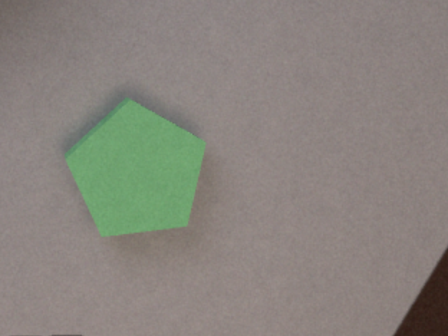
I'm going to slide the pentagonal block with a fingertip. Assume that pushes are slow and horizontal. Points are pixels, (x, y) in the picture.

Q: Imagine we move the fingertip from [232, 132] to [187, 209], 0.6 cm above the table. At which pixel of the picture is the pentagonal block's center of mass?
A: [136, 170]

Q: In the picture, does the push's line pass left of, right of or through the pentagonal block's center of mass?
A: Right of it

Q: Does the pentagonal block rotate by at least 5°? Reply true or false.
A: true
